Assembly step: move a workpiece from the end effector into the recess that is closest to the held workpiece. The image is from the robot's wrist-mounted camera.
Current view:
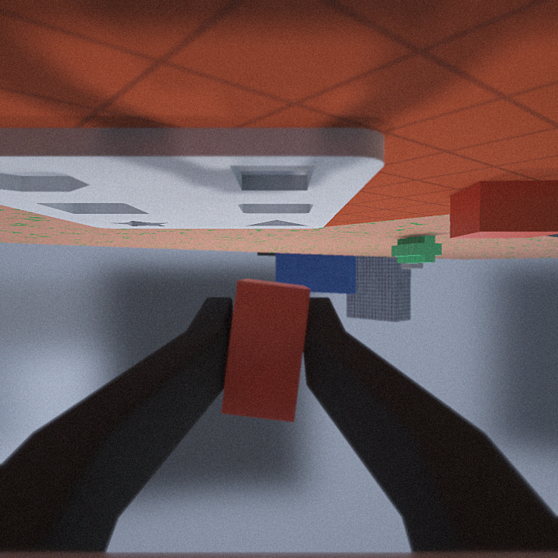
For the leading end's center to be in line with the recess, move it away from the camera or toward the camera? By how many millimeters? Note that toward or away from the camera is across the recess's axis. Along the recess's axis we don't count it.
away, 1.0 mm
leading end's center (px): (274, 283)
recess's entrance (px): (273, 179)
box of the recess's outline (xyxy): [229, 165, 315, 190]
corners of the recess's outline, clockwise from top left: (229, 165), (315, 165), (307, 190), (241, 190)
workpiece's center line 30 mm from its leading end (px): (261, 387)
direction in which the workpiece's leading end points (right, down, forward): [0.12, -0.99, -0.01]
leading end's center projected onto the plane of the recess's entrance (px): (274, 179)
